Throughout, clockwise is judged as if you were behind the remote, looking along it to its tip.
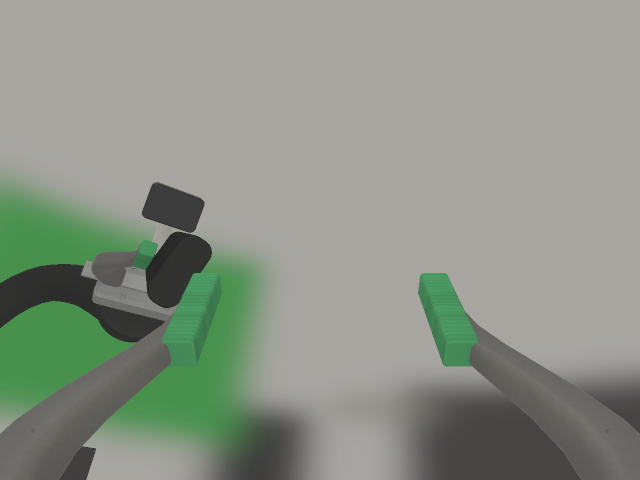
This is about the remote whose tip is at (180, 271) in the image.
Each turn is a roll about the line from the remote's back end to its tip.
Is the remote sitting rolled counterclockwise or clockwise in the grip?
counterclockwise

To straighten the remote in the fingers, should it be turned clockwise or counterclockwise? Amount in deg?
clockwise, 16°

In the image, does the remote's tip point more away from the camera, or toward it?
toward
